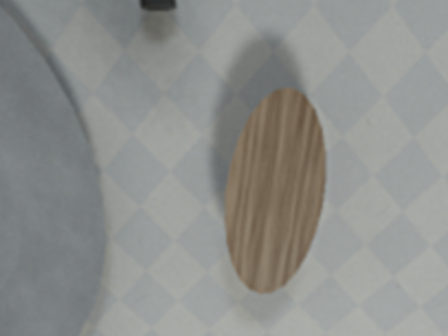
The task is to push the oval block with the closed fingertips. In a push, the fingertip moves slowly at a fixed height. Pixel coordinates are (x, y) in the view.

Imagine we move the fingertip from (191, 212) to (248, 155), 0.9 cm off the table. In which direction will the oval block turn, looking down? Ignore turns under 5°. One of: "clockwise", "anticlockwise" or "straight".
clockwise
